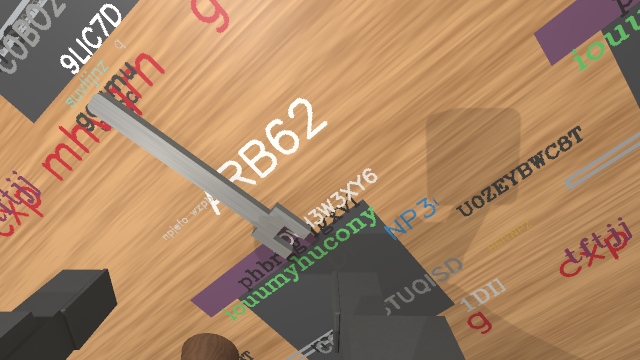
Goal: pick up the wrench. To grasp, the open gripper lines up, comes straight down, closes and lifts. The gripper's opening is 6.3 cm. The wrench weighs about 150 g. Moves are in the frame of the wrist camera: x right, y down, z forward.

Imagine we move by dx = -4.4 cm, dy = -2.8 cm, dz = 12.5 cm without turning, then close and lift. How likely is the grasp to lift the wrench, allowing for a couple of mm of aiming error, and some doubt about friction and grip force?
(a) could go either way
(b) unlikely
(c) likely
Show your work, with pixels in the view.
Open fingertips: [168, 184] and [260, 184]
Their height above the table: 0.5 cm
Way in: clear.
The fingers overlap it by 0.3 cm from their tips.
Width at the pads: 3.6 cm
Once gripped, the pads press on it head-on.
Weight: about 150 g
Center of mass: [214, 183], 0.0 cm horizontally from the middle of where it's gripped
The pads can hold that.
Answer: c

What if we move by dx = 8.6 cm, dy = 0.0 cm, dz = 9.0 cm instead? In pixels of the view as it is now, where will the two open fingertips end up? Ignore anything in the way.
[366, 233] and [477, 234]

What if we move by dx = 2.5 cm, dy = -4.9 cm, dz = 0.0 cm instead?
[200, 117] and [419, 119]

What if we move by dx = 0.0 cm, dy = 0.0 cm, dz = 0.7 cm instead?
[127, 279] and [331, 281]

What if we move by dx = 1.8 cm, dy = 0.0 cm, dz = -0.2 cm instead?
[171, 290] and [396, 292]

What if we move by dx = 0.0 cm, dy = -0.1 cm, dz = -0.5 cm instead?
[101, 289] and [332, 291]

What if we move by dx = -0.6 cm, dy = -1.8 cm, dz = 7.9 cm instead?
[197, 204] and [314, 205]
